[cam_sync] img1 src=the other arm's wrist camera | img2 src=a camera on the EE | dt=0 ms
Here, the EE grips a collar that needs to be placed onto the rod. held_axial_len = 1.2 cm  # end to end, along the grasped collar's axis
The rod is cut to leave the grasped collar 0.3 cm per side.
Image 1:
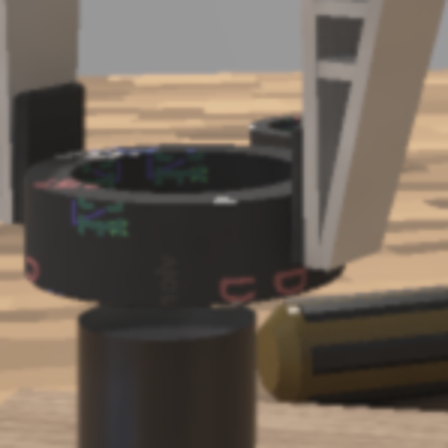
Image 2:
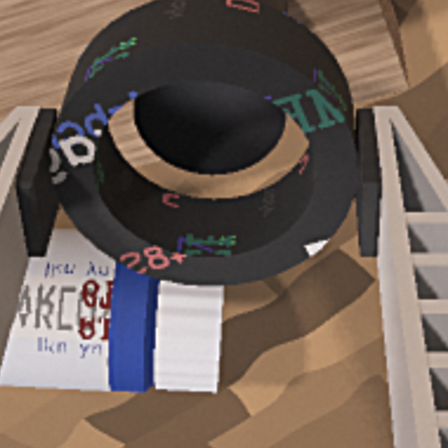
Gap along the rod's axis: 5 mm
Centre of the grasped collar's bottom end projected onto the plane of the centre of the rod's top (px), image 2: [213, 96]
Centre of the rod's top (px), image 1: [167, 317]
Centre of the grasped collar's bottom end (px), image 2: [210, 118]

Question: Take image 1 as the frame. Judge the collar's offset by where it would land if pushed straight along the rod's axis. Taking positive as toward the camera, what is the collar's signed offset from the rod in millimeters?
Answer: -2 mm
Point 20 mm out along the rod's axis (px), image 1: [168, 146]
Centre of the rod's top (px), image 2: [209, 114]

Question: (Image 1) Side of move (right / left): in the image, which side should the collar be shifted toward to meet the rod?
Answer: Left

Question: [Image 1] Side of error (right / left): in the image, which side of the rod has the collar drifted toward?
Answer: Right
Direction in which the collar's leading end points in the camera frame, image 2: [0.00, -0.57, 0.82]
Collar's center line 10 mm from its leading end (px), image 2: [205, 165]
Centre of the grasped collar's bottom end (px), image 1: [186, 270]
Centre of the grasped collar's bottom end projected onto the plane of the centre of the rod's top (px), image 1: [186, 312]
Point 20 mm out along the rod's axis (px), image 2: [199, 210]

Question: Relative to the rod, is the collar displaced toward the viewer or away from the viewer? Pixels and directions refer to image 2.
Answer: Toward the viewer

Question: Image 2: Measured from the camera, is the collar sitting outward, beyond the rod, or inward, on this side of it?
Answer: Inward
